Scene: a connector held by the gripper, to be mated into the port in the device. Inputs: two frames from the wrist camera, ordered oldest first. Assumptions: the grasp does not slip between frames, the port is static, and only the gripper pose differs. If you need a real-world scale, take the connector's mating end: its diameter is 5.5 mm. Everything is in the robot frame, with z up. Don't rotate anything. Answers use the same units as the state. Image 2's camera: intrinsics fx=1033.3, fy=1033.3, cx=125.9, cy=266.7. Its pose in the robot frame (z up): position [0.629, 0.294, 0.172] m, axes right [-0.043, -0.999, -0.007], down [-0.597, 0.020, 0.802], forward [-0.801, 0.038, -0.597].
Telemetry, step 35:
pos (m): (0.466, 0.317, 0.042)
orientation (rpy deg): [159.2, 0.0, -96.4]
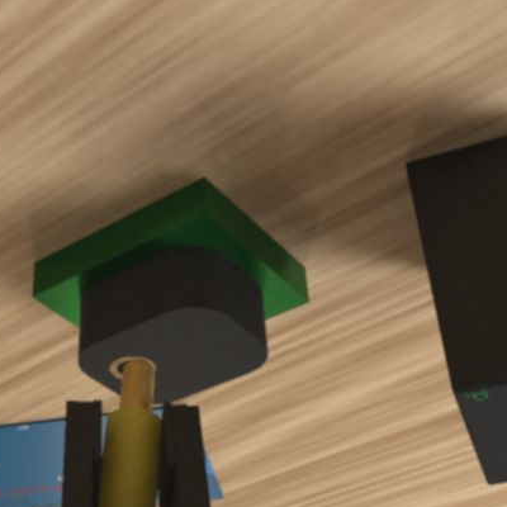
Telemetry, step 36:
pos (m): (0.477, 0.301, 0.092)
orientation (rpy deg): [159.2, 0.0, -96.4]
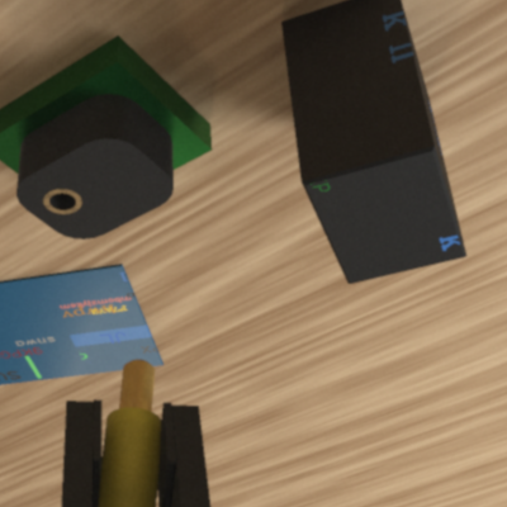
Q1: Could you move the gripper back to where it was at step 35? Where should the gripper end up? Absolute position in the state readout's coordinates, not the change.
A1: (0.466, 0.317, 0.042)

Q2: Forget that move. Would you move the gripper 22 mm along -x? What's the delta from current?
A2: (-0.022, 0.000, 0.000)
